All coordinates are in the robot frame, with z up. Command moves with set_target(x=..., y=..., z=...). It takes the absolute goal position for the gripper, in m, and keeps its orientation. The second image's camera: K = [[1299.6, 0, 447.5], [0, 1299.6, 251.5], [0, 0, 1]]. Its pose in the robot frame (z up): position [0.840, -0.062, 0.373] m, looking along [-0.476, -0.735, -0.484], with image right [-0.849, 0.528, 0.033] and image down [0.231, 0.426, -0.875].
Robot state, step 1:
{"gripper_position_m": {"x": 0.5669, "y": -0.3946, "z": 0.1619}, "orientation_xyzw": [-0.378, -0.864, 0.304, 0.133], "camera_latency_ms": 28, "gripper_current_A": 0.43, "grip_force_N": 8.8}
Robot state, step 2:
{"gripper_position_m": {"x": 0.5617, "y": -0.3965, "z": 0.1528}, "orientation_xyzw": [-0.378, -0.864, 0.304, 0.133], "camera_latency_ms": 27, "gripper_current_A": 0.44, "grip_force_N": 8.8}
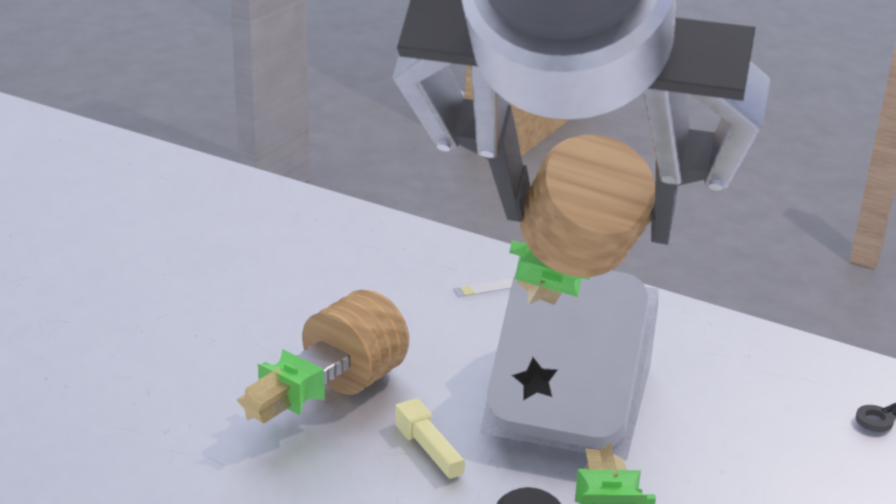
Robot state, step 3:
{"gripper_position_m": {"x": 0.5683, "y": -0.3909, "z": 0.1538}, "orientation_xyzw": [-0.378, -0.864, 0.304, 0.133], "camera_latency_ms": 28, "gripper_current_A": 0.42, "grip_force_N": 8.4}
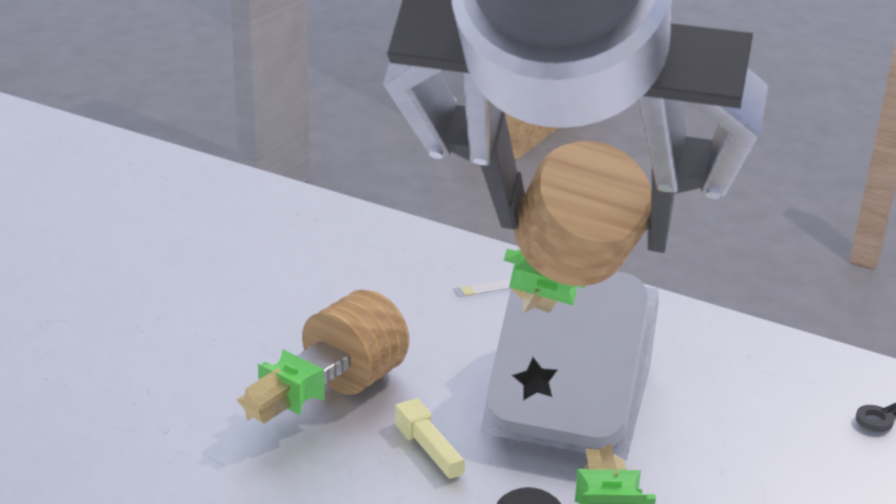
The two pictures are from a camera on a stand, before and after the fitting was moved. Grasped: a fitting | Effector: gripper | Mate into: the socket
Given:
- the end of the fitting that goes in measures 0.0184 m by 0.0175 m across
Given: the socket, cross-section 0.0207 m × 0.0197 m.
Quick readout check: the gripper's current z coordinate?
0.1538 m

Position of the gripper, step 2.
{"x": 0.5617, "y": -0.3965, "z": 0.1528}

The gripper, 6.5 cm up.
set_target(x=0.5683, y=-0.3909, z=0.2188)
